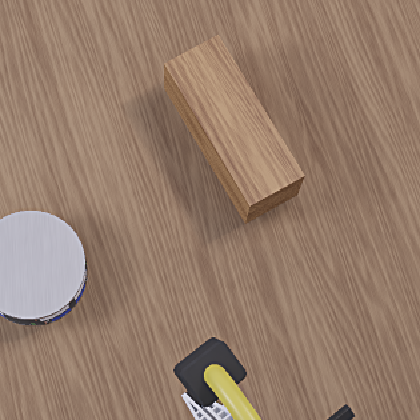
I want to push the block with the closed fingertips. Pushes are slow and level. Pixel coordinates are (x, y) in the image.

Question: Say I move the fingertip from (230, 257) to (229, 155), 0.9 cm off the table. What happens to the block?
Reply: It slides, and turns counterclockwise by about 20° (seen from above).
